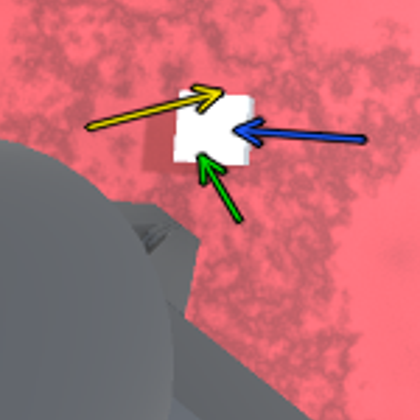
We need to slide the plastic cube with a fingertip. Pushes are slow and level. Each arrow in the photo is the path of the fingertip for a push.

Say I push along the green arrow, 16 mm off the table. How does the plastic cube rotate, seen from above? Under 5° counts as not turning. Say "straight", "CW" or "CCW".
CW
